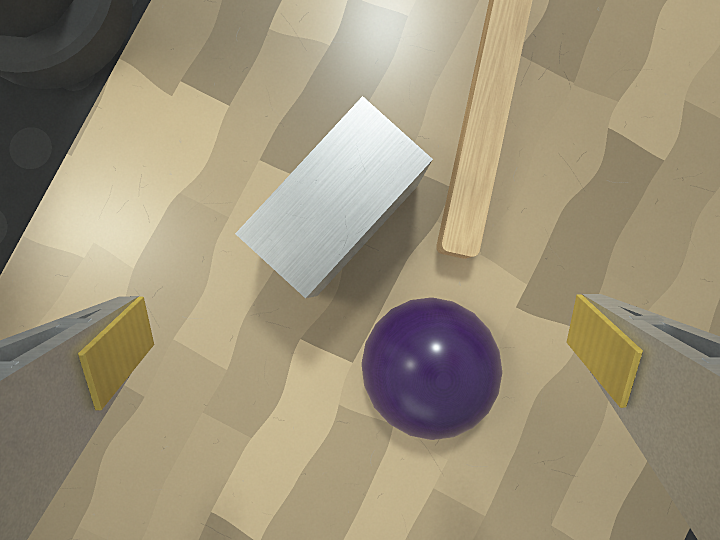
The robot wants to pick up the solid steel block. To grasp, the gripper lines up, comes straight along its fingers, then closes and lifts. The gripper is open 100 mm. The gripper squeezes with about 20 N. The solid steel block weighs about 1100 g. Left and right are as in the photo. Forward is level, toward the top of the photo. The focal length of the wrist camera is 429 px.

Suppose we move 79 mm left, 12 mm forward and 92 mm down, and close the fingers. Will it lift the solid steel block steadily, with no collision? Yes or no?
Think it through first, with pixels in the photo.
Open fingertips: [75, 277] and [296, 276]
Their height above the table: 27 mm
Way in: a finger hits the solid steel block at [303, 295].
Answer: No

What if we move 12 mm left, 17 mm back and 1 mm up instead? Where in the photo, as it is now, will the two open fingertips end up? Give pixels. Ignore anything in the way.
[96, 395] and [523, 393]

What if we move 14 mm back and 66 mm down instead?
[231, 343] and [488, 342]

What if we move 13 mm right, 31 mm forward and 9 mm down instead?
[218, 199] and [601, 197]

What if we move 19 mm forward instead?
[151, 242] and [569, 240]

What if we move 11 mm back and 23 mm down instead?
[188, 351] and [532, 349]

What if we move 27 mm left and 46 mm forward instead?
[41, 128] and [454, 126]

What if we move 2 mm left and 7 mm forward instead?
[140, 291] and [559, 289]
